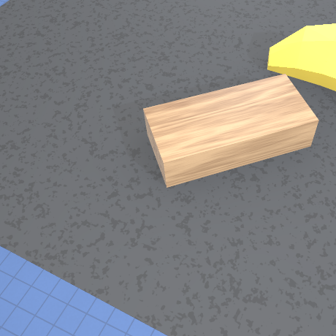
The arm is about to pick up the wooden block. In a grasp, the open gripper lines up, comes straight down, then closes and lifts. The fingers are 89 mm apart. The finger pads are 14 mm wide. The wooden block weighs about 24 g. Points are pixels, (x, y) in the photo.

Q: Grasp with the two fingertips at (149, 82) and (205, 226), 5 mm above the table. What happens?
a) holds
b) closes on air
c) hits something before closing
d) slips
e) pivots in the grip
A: a
